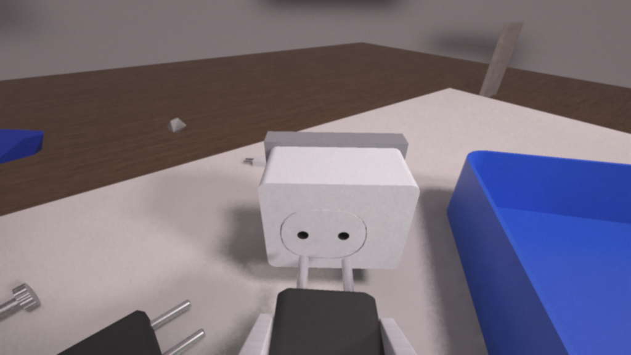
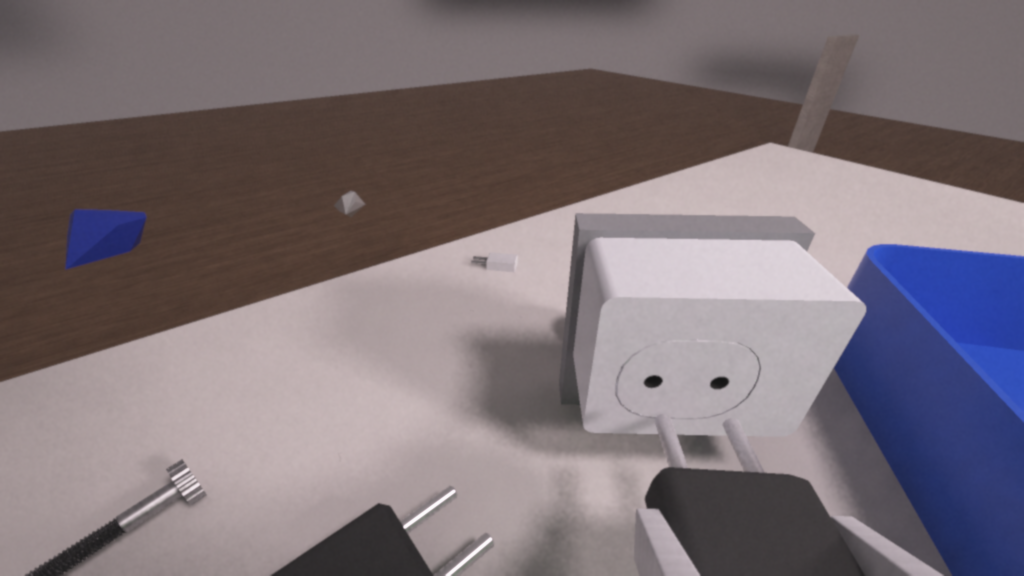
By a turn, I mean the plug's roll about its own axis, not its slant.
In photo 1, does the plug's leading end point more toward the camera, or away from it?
Away
